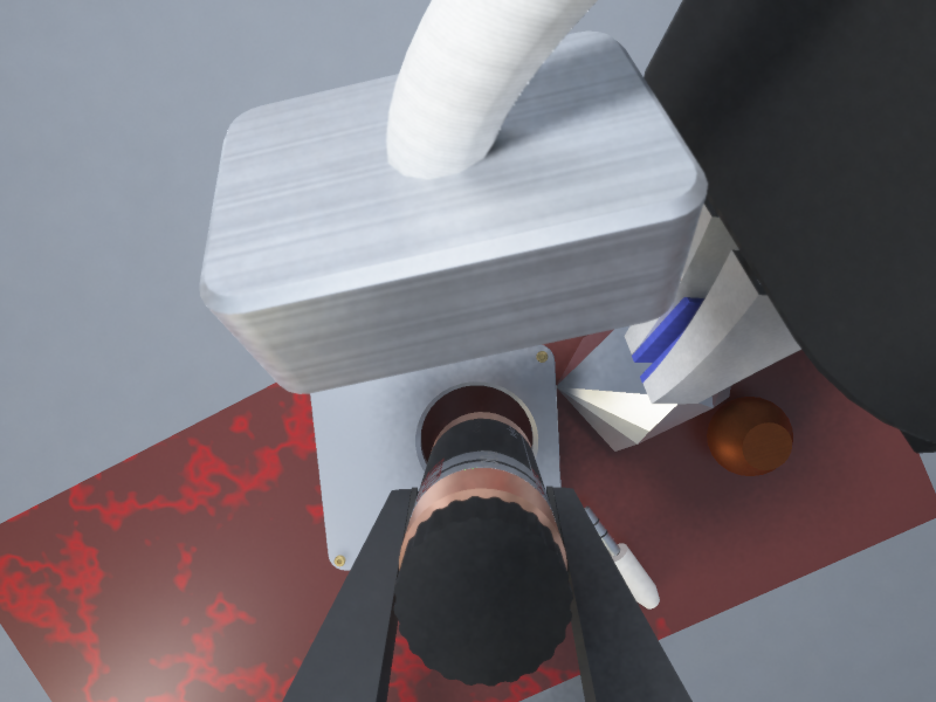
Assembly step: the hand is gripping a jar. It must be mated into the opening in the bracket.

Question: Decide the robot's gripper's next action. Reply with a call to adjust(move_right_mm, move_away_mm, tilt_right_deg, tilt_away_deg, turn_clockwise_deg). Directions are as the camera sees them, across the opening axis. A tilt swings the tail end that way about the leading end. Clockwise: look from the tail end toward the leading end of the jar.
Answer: adjust(-2.2, -1.3, 0, 1, 0)
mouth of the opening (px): [476, 442]
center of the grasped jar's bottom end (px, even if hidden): [482, 461]
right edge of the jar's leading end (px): [528, 461]
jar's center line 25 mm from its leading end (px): [482, 483]
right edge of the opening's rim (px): [533, 442]
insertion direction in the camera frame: [0.02, -0.13, 0.99]
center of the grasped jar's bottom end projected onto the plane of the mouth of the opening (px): [481, 444]
